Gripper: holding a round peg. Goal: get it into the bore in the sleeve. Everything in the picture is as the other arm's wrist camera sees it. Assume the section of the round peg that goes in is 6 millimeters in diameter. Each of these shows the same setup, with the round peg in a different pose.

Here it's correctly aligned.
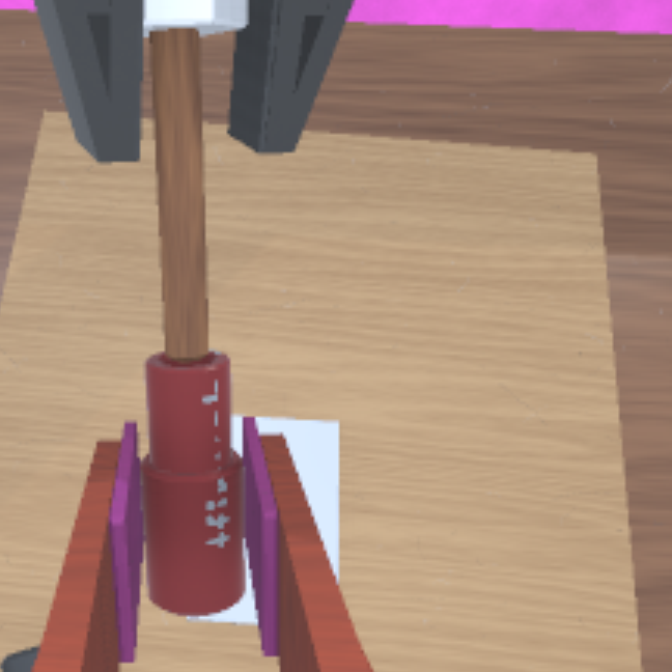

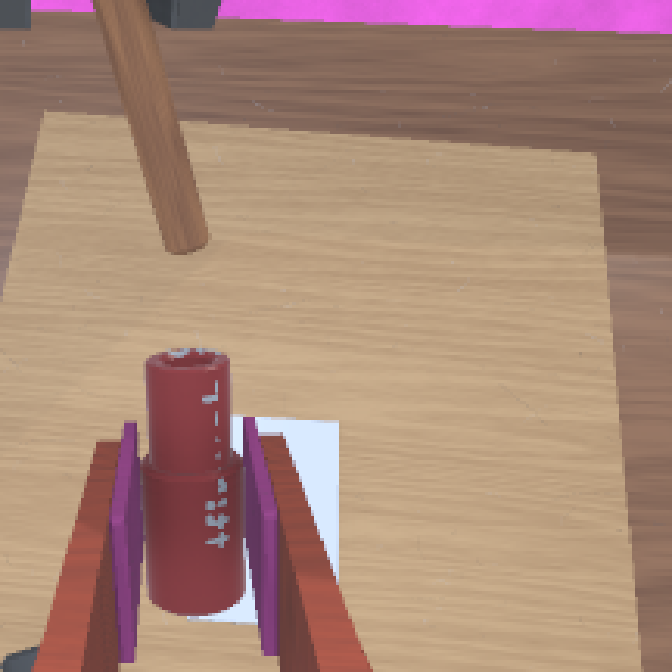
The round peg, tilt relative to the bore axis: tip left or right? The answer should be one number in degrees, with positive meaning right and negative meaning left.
14
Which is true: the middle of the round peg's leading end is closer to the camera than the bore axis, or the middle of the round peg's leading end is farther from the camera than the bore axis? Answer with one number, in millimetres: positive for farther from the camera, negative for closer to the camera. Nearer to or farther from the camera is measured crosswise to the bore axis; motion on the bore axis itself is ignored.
-1.1
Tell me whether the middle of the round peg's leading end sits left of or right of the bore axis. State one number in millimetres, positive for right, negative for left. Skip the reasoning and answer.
0.8
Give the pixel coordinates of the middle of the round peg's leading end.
x=189, y=249

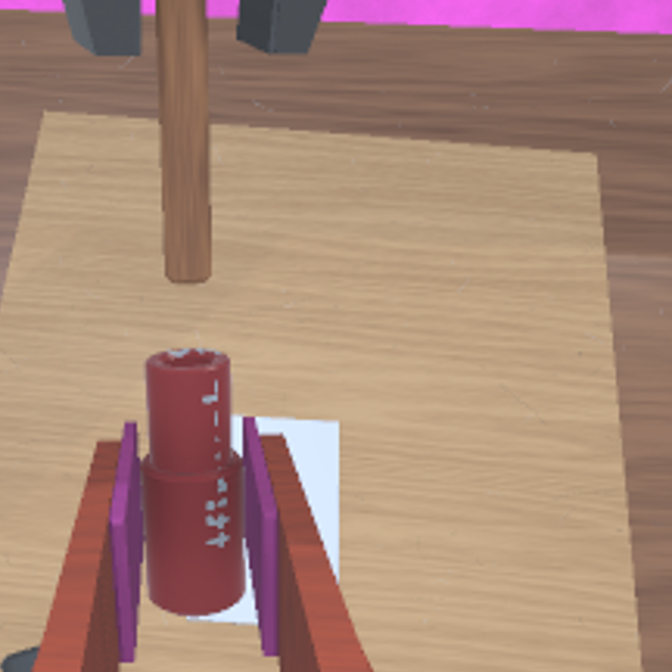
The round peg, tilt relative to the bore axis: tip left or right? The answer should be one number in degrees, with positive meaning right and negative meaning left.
-1
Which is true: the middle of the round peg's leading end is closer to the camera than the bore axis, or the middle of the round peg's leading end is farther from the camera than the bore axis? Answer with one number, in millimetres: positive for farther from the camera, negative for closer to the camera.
-3.5
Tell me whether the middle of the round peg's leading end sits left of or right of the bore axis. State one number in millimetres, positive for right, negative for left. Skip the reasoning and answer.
0.5
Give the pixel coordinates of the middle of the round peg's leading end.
x=188, y=281

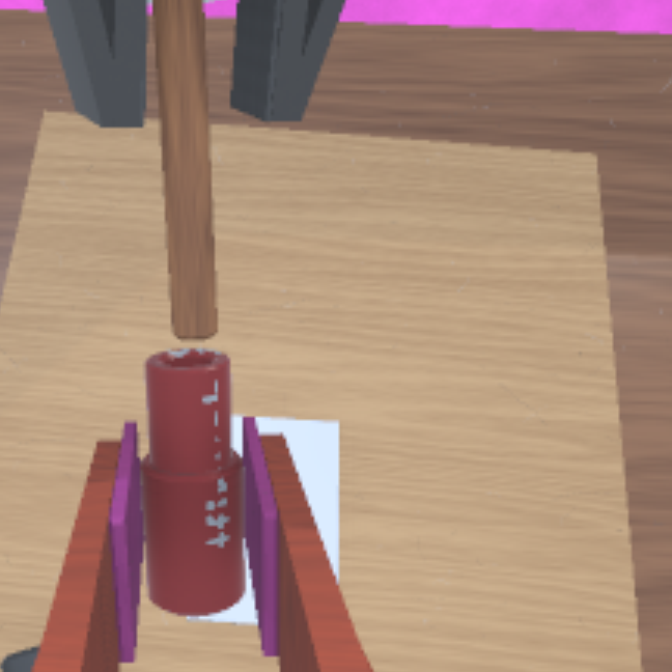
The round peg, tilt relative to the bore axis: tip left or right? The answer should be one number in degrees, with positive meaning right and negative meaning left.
1
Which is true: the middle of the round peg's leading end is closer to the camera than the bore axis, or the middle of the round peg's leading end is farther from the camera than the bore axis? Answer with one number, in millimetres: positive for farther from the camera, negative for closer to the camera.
-2.8
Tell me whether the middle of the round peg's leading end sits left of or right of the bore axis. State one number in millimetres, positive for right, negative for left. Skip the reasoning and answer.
1.2
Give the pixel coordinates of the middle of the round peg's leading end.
x=195, y=337

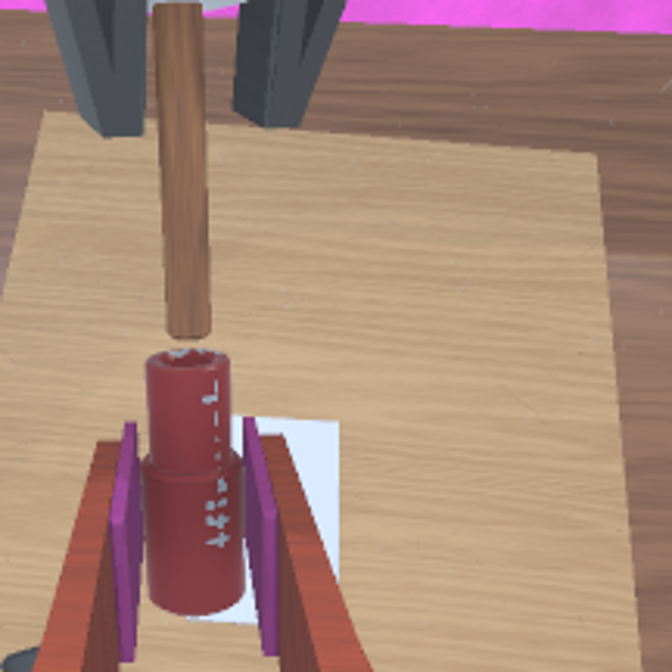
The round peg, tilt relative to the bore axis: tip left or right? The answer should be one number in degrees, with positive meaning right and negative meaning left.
0
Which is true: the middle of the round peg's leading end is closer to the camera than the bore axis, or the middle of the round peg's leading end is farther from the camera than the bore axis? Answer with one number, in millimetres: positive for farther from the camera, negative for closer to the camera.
0.2
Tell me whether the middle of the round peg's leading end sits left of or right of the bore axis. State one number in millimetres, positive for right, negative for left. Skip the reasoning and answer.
0.4
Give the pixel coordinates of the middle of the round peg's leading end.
x=189, y=336

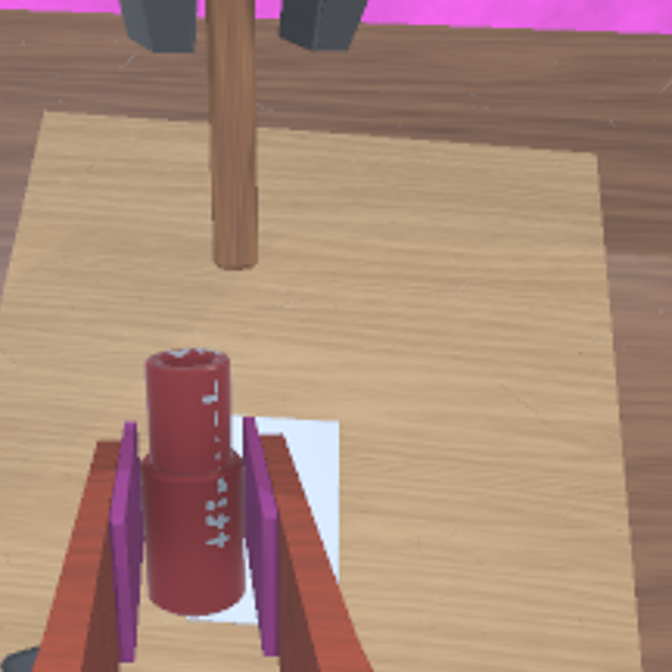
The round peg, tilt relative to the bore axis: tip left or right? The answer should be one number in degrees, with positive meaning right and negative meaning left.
0
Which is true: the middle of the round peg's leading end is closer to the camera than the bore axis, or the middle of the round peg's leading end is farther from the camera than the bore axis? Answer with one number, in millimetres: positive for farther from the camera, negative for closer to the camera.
2.8
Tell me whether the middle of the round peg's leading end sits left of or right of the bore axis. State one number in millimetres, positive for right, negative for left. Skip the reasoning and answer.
6.9
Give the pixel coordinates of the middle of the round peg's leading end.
x=236, y=267

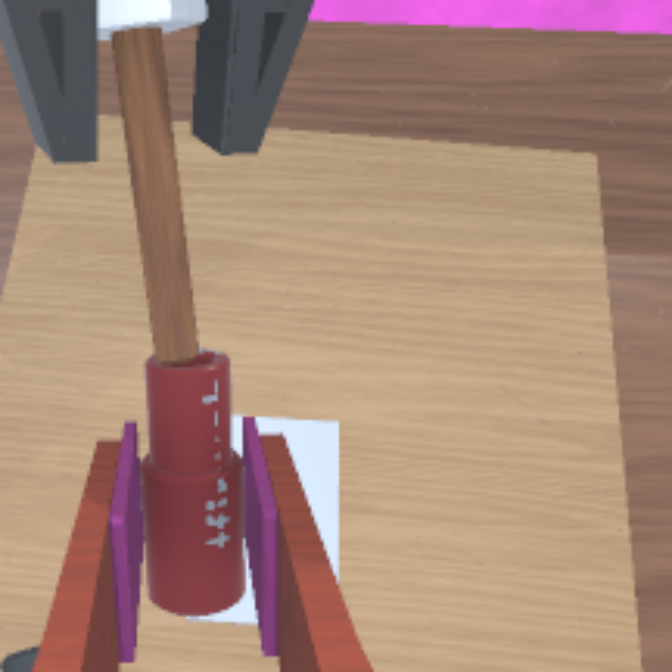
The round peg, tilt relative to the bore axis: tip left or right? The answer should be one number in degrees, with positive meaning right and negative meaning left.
5
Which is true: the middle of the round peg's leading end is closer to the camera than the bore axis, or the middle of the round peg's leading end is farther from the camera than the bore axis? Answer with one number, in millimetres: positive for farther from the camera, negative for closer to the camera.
-1.6
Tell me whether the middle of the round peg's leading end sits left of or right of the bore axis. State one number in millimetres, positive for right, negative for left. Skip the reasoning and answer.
-1.3
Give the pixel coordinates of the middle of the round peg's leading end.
x=177, y=359

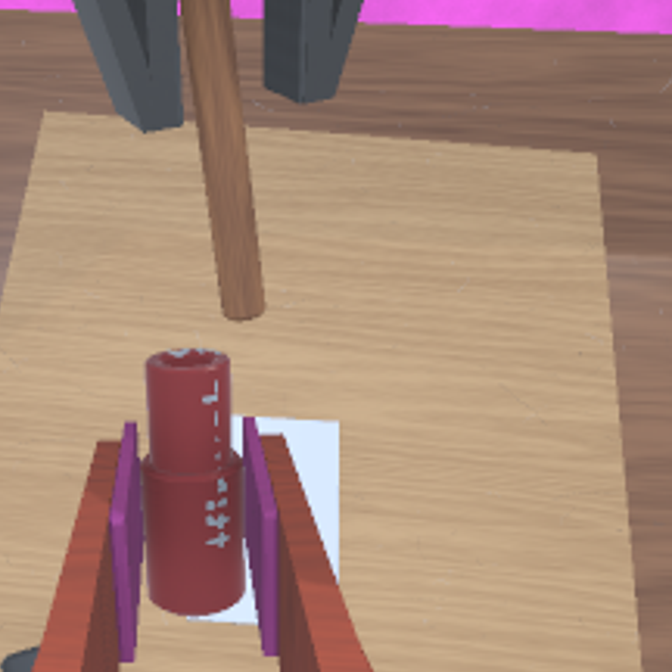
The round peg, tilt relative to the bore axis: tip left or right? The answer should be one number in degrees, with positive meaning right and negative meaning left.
6
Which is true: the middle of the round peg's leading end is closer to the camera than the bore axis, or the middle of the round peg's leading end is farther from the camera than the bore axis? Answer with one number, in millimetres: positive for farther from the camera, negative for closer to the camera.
3.1
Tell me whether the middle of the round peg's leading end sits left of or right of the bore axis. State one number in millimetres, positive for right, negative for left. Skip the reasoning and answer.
8.0
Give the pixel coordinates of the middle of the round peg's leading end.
x=244, y=316
